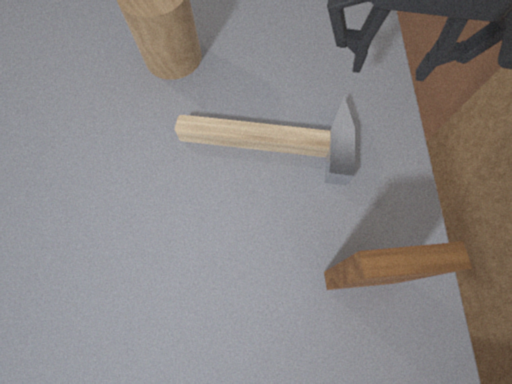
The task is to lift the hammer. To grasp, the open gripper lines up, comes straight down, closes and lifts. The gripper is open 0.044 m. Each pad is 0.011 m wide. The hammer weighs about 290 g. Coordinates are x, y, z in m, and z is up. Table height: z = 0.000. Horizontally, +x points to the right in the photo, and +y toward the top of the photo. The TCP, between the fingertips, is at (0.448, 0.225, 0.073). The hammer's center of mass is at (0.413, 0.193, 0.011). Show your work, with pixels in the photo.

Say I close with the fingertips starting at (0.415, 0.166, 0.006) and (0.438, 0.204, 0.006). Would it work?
Open fingertips: (335, 173) and (354, 138)
Their height above the table: 0.006 m
Way in: a finger hits the hammer at (344, 168).
Answer: No
